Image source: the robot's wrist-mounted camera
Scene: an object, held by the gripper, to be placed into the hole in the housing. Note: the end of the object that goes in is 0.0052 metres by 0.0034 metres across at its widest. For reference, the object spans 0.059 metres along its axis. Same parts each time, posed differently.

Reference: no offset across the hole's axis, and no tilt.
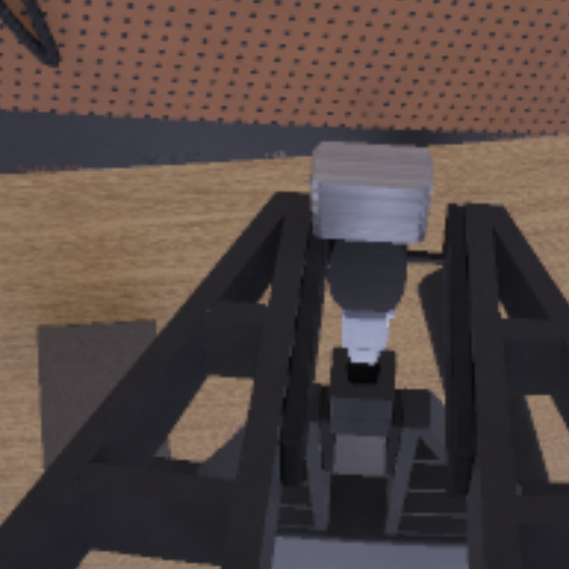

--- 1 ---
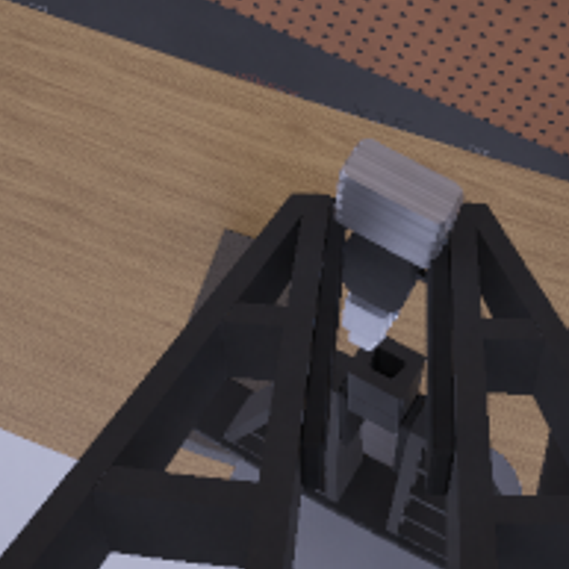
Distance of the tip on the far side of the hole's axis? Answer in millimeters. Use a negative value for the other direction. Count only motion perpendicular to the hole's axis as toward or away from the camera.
0.6
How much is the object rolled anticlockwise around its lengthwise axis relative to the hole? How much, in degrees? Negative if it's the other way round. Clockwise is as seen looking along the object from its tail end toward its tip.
1
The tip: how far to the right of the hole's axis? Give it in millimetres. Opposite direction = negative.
-3.9
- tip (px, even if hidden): x=363, y=339

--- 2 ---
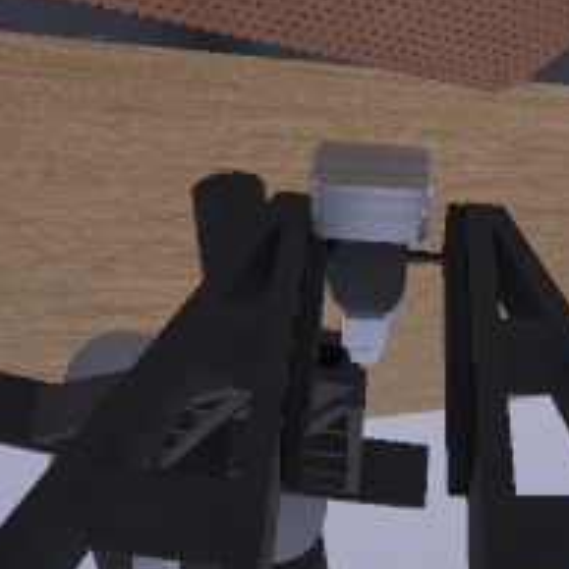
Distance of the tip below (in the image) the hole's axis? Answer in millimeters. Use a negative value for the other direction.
0.4
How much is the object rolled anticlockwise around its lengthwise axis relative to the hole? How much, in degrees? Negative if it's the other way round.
0
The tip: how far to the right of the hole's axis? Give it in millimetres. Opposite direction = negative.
4.7
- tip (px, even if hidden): x=363, y=355

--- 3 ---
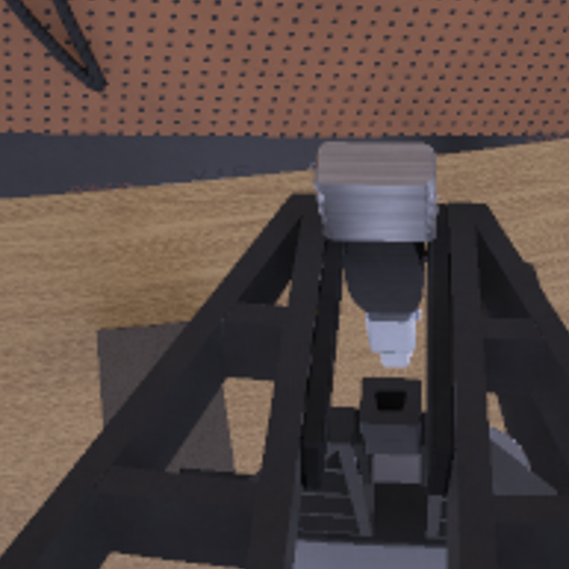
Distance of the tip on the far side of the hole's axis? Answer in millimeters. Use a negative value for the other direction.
-0.4
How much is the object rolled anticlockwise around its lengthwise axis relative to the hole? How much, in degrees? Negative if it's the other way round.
0
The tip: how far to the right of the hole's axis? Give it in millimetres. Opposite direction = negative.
1.4
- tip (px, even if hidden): x=395, y=359

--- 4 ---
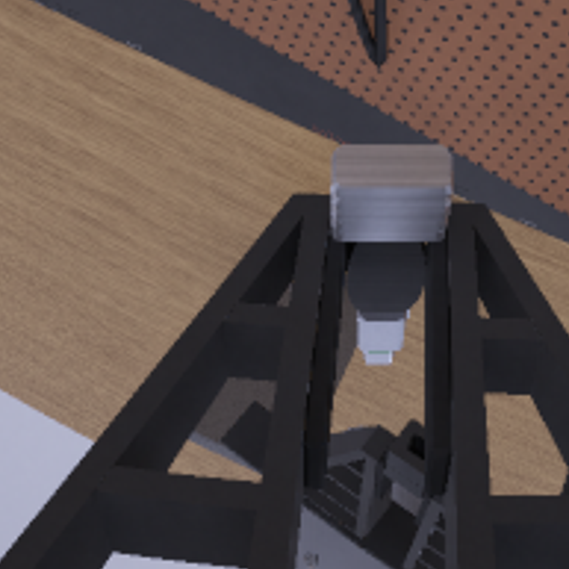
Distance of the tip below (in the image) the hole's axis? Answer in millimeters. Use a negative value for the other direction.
0.5
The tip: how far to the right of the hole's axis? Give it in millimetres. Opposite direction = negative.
-10.5
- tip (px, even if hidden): x=378, y=357
